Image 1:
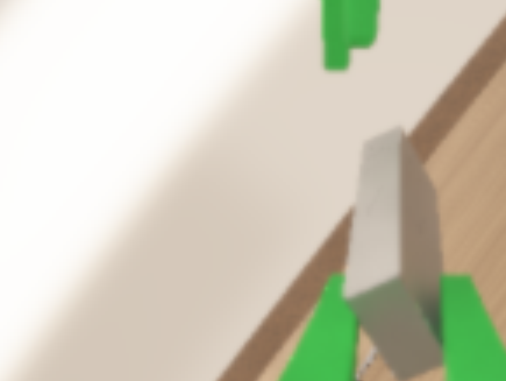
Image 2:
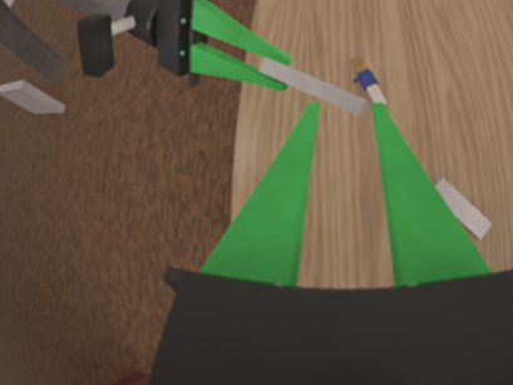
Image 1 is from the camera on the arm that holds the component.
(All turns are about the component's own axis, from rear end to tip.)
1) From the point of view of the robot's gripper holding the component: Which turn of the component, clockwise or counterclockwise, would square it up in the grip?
Clockwise
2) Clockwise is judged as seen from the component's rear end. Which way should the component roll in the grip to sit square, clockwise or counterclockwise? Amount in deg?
Clockwise, 27°
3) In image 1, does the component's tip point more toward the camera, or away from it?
Away
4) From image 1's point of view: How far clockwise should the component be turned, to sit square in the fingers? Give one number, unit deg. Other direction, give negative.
+27
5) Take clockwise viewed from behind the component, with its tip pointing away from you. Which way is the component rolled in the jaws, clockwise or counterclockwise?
Counterclockwise
